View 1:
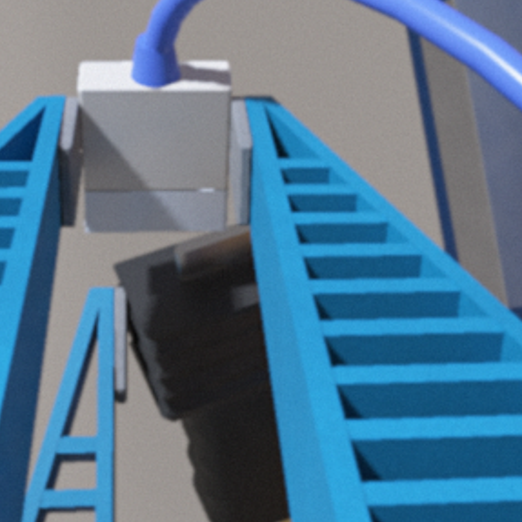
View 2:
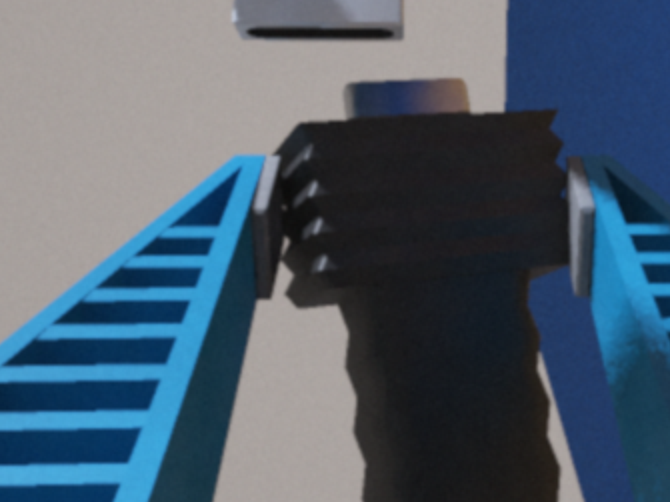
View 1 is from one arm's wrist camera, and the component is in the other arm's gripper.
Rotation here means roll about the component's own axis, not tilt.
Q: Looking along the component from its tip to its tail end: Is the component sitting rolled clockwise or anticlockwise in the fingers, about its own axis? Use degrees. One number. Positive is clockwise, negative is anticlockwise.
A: -18

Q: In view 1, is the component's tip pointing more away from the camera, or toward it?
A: toward

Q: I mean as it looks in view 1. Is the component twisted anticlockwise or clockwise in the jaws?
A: anticlockwise

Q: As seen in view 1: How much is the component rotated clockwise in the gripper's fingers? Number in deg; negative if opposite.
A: -18

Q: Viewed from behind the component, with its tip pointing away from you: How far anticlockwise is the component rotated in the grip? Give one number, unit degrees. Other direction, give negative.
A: -18
